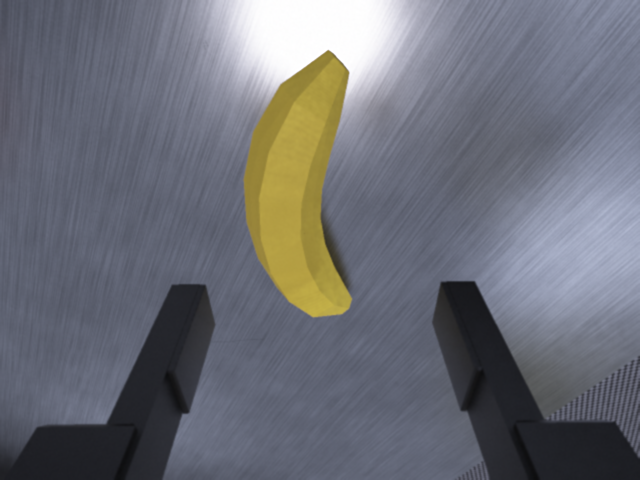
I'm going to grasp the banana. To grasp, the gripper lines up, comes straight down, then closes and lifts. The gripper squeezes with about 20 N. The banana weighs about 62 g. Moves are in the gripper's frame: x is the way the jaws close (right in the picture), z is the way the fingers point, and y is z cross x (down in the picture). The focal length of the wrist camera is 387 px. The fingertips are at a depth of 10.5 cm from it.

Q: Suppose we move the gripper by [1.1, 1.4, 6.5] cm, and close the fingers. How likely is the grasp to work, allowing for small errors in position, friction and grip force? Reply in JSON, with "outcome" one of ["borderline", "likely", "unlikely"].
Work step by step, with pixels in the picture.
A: Open fingertips: [276, 221] and [418, 219]
Their height above the table: 1.5 cm
Way in: a finger hits the banana at [272, 237].
Answer: {"outcome": "unlikely"}

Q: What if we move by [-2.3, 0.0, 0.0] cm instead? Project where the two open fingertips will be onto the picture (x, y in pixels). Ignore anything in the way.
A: [127, 305] and [351, 303]

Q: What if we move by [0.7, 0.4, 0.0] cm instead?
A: [239, 314] and [459, 311]

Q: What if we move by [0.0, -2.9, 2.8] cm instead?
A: [216, 162] and [427, 159]

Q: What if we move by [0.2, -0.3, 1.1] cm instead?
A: [224, 271] and [435, 268]

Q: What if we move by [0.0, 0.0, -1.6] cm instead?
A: [195, 353] and [453, 351]

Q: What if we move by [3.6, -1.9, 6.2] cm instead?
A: [334, 151] and [497, 149]

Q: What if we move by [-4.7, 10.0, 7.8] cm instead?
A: [191, 334] and [295, 333]
